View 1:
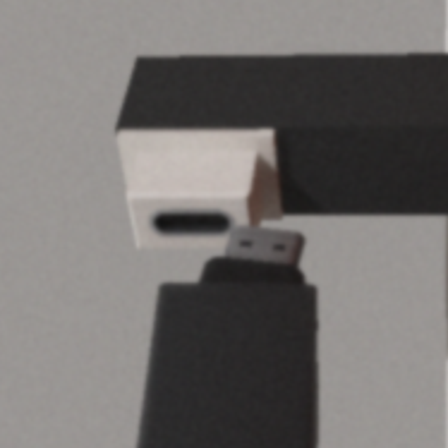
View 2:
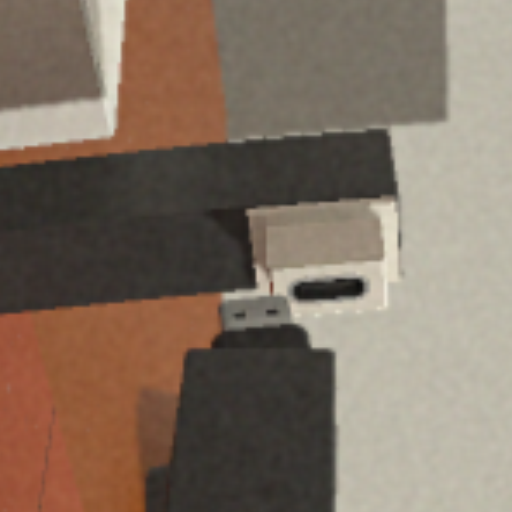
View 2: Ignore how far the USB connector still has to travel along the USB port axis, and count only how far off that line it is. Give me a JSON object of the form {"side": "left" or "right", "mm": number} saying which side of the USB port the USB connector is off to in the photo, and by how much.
{"side": "left", "mm": 9}

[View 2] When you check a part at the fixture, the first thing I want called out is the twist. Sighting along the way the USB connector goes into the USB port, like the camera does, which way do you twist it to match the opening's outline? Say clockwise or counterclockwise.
counterclockwise

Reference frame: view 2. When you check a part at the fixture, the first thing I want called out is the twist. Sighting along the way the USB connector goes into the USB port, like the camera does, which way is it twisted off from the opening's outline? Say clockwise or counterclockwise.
clockwise

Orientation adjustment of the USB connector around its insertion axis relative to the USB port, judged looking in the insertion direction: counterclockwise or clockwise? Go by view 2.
counterclockwise

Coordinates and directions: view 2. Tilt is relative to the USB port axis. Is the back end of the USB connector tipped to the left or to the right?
right

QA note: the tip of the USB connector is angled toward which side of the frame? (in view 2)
Left
